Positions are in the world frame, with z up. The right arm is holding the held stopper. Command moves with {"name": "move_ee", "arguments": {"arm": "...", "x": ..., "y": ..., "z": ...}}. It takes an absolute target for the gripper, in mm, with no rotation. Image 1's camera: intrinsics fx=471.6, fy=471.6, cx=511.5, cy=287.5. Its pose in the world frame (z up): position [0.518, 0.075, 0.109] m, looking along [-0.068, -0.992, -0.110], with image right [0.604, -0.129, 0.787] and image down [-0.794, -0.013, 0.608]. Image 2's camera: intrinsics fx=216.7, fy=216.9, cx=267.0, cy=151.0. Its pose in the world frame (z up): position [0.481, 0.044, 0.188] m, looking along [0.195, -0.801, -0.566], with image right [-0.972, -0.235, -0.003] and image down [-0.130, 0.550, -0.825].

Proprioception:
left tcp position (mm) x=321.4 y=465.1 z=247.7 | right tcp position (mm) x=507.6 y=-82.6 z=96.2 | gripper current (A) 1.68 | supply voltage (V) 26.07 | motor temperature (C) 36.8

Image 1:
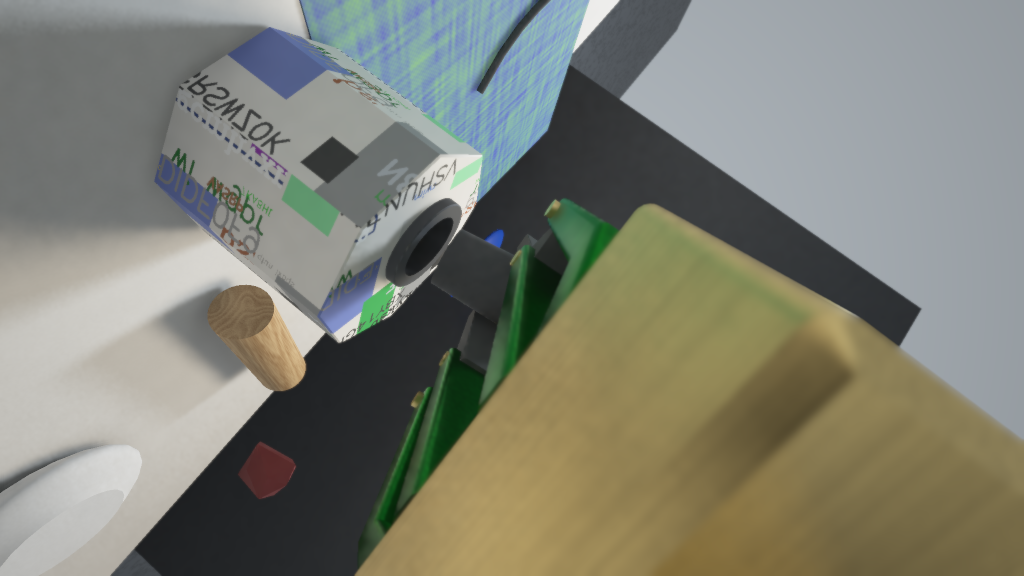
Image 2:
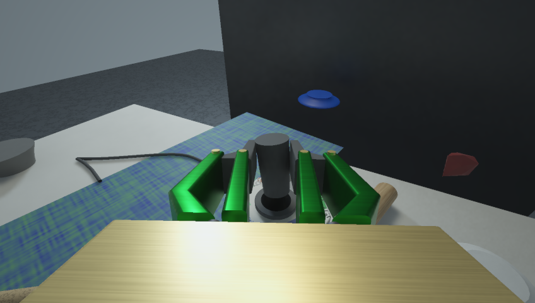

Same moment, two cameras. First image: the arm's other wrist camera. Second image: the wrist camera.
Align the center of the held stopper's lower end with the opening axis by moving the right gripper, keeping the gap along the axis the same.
{"name": "move_ee", "arguments": {"arm": "right", "x": 507.0, "y": -77.7, "z": 96.2}}

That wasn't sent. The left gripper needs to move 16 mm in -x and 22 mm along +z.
{"name": "move_ee", "arguments": {"arm": "left", "x": 305.4, "y": 465.1, "z": 269.7}}
